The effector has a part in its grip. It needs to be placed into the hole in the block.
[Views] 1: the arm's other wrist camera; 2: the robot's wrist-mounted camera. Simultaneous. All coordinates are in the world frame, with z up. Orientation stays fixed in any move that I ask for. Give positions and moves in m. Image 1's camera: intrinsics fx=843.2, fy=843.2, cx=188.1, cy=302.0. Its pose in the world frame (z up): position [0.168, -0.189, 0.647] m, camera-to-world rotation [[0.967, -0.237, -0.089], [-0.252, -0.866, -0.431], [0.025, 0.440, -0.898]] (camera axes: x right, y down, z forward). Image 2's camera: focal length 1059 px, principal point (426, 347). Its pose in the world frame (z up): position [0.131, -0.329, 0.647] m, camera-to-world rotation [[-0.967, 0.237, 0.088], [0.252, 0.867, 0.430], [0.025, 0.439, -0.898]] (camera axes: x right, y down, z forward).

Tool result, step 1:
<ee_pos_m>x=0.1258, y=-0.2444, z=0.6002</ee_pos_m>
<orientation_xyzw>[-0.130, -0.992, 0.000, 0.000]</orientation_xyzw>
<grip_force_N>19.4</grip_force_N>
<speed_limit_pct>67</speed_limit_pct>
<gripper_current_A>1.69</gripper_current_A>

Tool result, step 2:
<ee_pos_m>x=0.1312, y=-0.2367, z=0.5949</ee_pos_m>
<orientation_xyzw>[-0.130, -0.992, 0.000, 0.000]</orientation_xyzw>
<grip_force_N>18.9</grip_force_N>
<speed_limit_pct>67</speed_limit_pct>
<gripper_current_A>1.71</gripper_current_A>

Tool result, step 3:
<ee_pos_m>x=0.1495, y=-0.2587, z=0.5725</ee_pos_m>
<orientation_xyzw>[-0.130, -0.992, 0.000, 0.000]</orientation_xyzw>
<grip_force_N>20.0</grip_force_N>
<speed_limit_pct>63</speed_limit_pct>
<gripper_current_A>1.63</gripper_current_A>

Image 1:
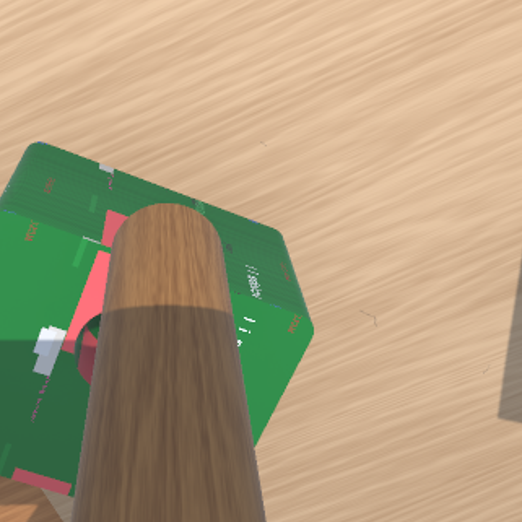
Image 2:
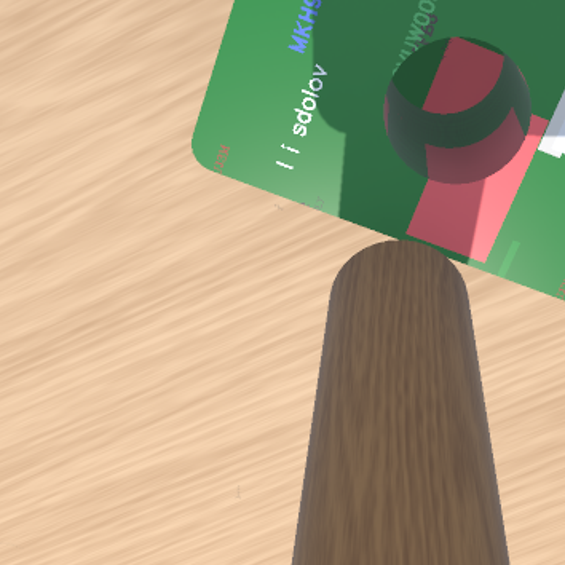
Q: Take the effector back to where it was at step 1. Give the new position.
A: x=0.1258, y=-0.2444, z=0.6002

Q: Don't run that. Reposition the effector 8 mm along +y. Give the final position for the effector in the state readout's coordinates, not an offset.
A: x=0.1495, y=-0.2507, z=0.5725

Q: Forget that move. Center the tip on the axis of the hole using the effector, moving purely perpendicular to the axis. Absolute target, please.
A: x=0.1317, y=-0.2858, z=0.5725
